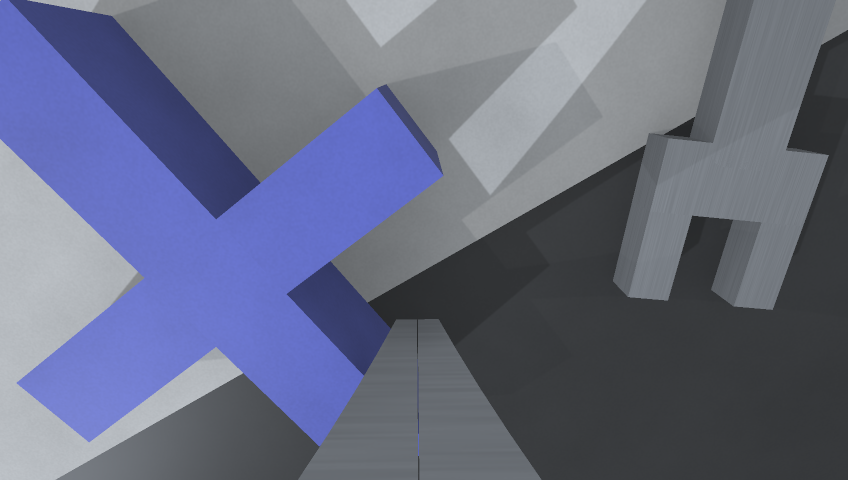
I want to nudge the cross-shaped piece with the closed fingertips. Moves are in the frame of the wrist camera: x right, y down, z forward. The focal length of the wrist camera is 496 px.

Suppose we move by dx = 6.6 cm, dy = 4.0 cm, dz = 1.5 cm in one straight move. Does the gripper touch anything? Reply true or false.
false
